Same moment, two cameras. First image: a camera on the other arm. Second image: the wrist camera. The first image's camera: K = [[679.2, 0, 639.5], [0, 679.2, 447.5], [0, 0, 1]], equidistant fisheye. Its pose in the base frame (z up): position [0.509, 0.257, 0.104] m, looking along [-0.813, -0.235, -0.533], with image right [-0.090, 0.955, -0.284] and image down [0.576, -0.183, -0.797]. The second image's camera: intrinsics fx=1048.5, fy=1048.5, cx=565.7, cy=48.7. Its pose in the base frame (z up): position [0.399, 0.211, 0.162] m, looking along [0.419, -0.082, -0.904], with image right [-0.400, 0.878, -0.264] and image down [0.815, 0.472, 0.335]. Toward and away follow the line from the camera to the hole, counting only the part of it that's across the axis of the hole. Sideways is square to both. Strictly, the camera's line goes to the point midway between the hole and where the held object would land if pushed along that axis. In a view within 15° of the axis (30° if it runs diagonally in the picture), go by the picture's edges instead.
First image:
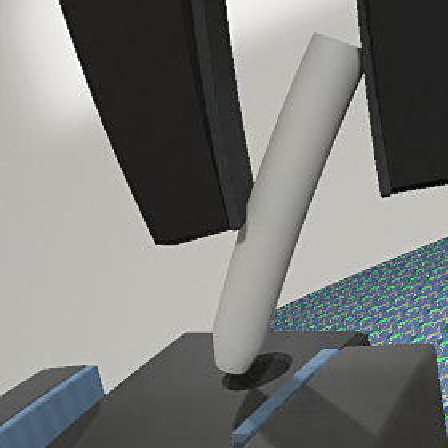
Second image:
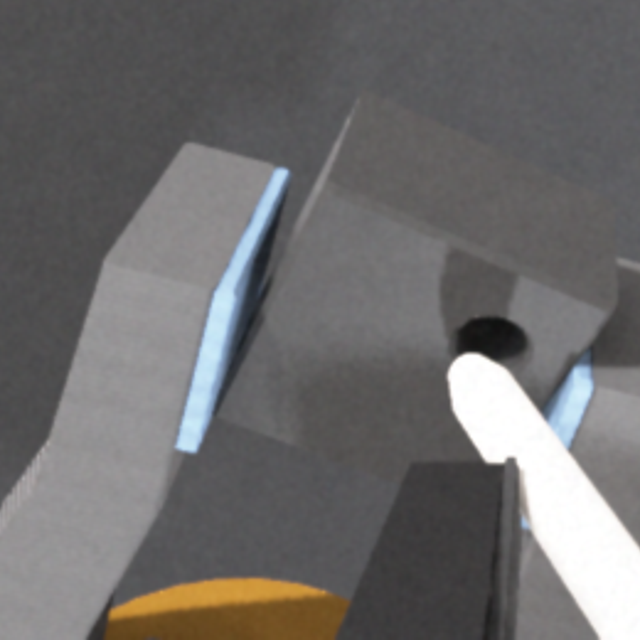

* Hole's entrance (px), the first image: (257, 370)
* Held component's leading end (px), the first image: (231, 365)
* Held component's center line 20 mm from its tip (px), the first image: (294, 160)
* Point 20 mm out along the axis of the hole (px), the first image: (204, 167)
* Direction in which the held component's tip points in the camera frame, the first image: [-0.45, 0.82, 0.34]
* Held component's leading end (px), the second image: (466, 370)
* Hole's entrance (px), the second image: (491, 348)
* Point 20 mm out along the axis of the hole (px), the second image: (467, 547)
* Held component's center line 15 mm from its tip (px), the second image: (549, 489)
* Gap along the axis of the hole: 1.6 mm
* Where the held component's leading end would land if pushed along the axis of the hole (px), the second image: (468, 357)
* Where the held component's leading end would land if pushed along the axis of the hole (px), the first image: (236, 380)
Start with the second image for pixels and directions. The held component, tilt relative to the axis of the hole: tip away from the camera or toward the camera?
Away
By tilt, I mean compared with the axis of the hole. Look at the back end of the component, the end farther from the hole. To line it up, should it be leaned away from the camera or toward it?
Away
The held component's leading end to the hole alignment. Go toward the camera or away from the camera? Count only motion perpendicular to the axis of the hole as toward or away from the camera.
Toward
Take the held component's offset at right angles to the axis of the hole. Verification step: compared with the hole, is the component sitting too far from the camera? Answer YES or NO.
YES
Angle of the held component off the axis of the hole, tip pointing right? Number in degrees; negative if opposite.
-30
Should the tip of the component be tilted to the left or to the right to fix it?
The tip should be tilted to the right.
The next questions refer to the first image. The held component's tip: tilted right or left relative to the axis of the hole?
Left
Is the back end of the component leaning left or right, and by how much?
Right, 30°
